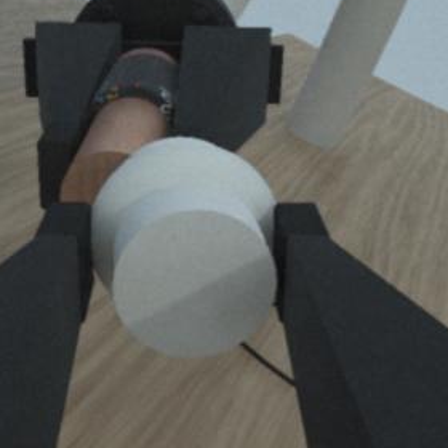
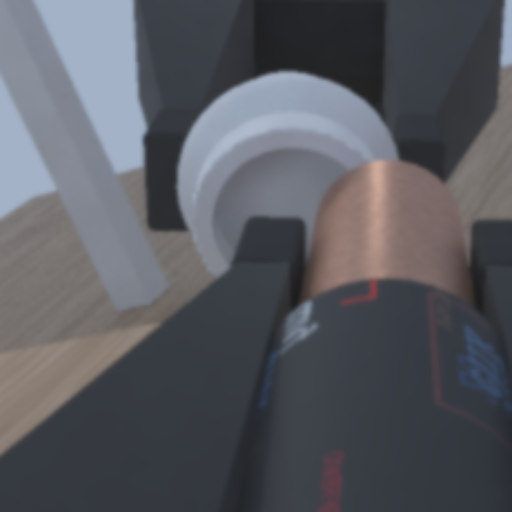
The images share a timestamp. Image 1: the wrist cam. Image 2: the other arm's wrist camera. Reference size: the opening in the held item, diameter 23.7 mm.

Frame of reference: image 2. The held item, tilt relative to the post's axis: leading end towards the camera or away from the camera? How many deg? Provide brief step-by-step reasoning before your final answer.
Leading end at [292, 222]
30 mm back along its center line: [289, 158]
If it were straight, that would be at [307, 160]
The difference has a component of 0.3 px towards the camera
At about 5.42 px/mm, that's 0.3 / 5.42 = 0.1 mm
Its rear end leans asin(0.1 / 30) = 0° that way
Answer: 0°
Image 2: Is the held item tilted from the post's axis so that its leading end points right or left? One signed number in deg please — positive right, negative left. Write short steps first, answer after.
Leading end at [292, 222]
30 mm back along its center line: [289, 158]
If it were straight, that would be at [307, 160]
The difference has a component of 18.1 px left
At about 5.72 px/mm, that's 18.1 / 5.72 = 3.2 mm
Its rear end leans asin(3.2 / 30) = 6° that way, so its leading end points right
Answer: 6
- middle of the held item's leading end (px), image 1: [179, 205]
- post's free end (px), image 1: [111, 200]
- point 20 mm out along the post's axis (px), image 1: [99, 238]
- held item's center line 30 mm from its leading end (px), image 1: [191, 266]
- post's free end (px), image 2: [388, 230]
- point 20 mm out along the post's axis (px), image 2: [388, 185]
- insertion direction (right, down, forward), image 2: [0.00, 0.37, -0.93]
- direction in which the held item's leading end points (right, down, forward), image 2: [0.10, 0.38, -0.92]
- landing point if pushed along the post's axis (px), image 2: [291, 228]
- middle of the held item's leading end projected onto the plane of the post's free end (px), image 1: [179, 201]
